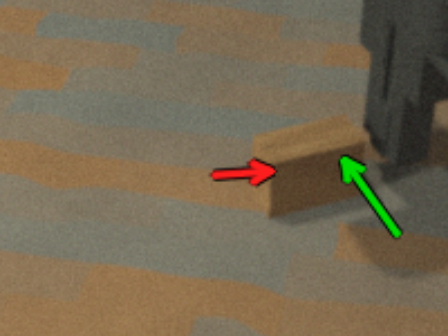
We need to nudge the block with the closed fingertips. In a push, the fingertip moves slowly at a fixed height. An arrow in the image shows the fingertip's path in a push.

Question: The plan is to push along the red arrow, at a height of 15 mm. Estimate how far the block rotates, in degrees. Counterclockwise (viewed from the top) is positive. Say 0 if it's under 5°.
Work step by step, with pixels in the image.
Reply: The push goes from (215, 175) to (271, 171).
In the image, it goes mostly right.
The center of mass is at (307, 166).
The push's line passes through the center of mass.
Pushing right, through the center of mass, slides it with almost no turn.
Answer: 0
